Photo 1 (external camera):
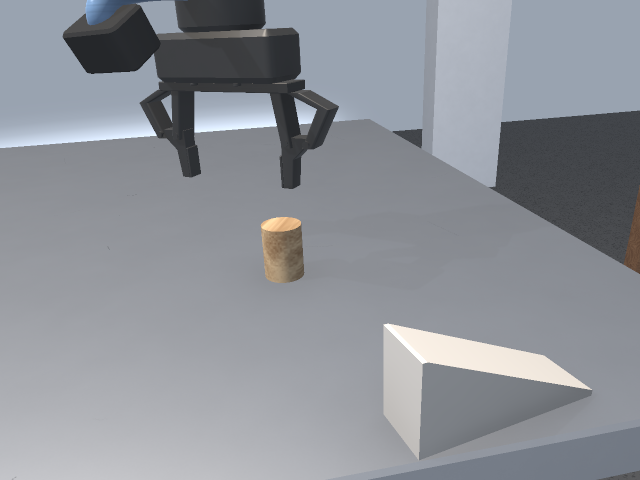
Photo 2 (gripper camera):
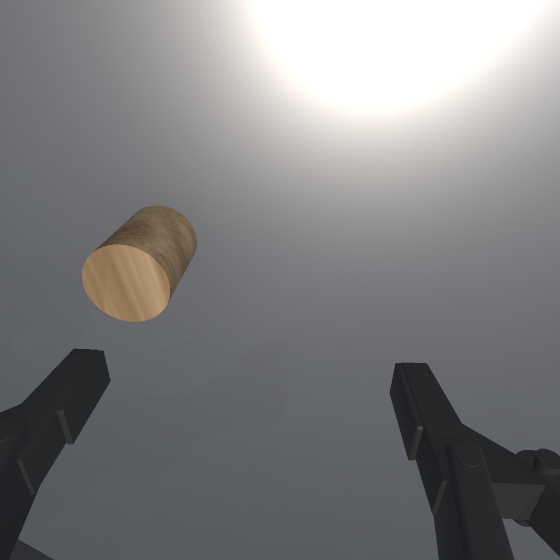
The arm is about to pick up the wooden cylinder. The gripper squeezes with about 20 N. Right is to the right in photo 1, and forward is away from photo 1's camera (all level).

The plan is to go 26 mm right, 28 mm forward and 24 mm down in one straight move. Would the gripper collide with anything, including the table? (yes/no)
no
